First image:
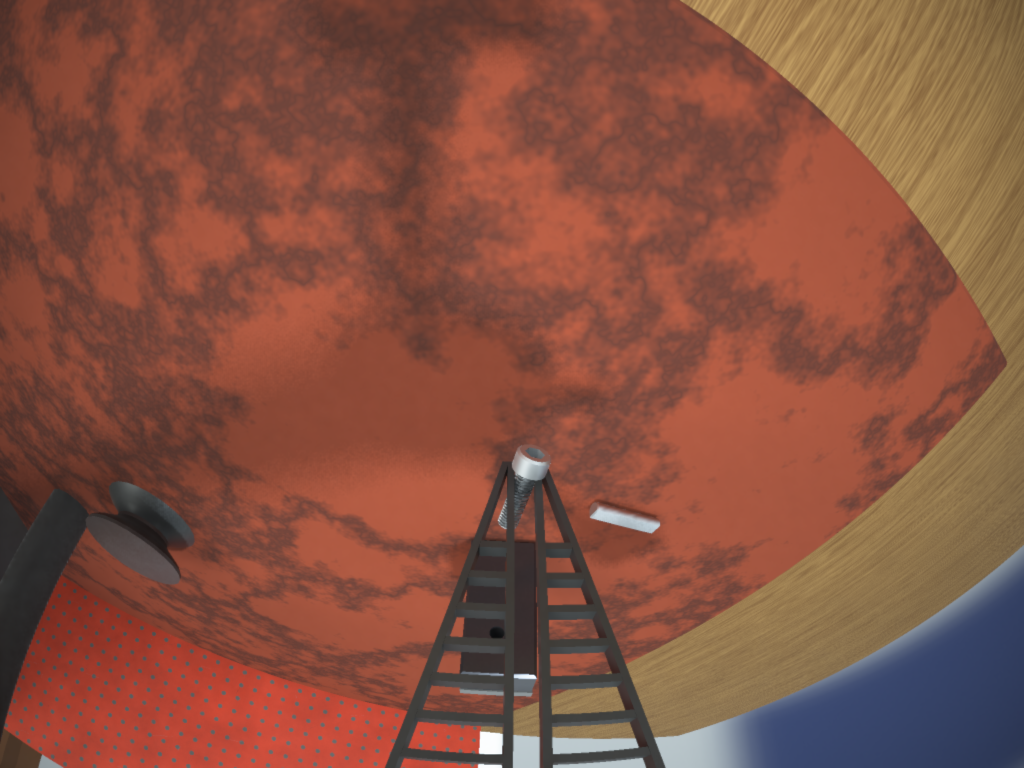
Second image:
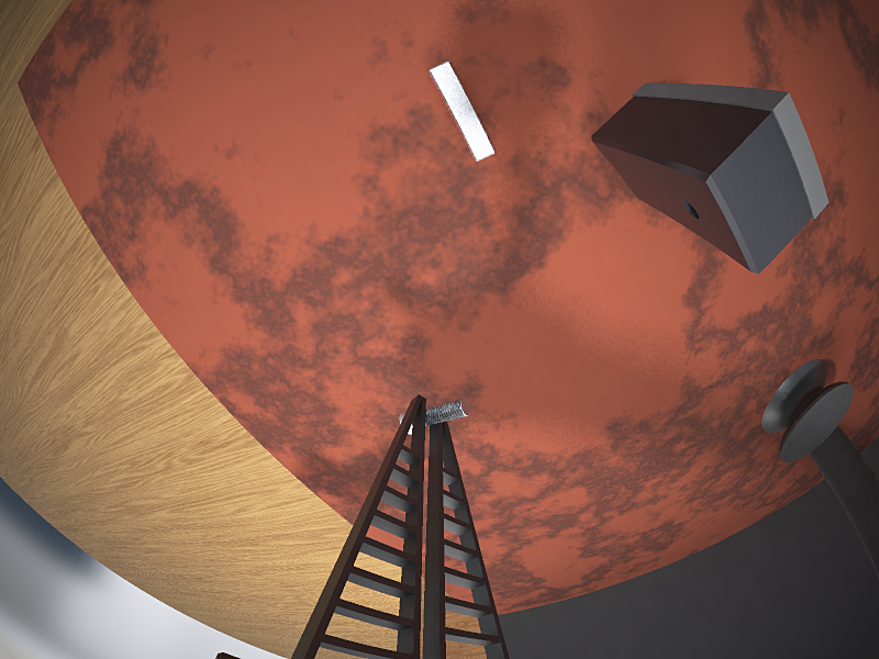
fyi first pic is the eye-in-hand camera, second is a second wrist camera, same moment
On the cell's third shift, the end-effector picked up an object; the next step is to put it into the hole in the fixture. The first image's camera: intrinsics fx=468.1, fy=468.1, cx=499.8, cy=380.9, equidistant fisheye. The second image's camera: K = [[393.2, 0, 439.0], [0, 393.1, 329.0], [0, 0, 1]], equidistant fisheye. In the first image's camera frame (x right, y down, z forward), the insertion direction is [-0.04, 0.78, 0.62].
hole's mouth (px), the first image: (496, 632)
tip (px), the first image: (507, 523)
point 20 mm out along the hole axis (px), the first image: (498, 615)
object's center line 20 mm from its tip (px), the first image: (529, 466)
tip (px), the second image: (466, 406)
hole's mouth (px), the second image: (690, 209)
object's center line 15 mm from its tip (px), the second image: (428, 416)
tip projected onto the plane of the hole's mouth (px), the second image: (692, 210)
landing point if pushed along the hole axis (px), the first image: (496, 634)
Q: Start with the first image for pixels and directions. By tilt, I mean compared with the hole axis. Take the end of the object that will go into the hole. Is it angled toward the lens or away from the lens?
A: Toward the lens
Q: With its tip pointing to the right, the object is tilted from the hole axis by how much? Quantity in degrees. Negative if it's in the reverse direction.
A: -13
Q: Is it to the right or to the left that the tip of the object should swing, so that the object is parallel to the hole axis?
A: right
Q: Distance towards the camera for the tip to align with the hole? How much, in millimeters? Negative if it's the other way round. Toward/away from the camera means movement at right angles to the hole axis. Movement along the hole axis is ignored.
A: -1
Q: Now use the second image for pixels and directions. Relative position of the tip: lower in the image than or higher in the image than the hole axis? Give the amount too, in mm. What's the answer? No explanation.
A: 0 mm
